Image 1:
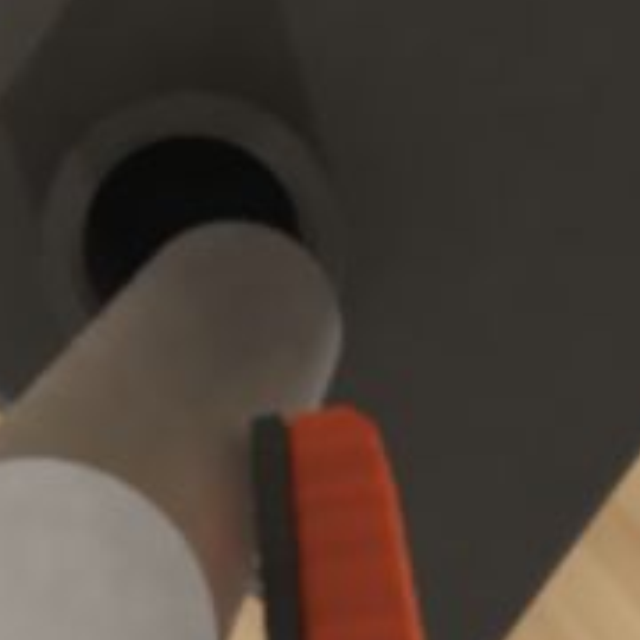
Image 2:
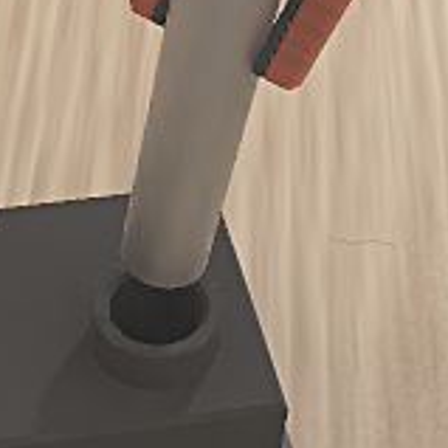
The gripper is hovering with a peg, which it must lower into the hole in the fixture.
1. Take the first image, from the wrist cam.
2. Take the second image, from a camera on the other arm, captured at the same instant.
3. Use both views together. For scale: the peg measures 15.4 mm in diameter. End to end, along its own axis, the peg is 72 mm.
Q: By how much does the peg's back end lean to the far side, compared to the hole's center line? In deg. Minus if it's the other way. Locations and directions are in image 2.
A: -4
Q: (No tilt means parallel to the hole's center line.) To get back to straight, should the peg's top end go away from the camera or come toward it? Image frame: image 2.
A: Away
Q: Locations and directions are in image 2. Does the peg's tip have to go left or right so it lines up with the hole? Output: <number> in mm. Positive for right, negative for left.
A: -1
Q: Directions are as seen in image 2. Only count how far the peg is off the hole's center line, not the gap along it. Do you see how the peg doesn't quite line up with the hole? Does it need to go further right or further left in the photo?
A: It needs to go further left.
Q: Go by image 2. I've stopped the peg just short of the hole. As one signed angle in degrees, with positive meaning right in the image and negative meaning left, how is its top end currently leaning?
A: 6°
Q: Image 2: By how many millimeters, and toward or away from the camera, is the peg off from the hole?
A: 6 mm away from the camera.
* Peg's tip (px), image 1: [235, 326]
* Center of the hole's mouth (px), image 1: [191, 245]
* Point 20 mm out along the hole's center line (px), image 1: [187, 284]
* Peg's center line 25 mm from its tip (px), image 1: [188, 400]
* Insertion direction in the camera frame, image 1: [0.06, -0.02, 1.00]
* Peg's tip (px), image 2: [163, 253]
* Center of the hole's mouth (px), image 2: [156, 304]
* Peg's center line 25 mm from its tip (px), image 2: [187, 156]
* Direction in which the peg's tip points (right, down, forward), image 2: [-0.08, 0.62, 0.78]
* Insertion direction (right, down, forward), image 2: [0.02, 0.68, 0.74]
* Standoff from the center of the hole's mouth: 7 mm
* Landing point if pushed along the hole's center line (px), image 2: [162, 280]
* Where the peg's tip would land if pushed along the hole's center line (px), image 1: [234, 311]
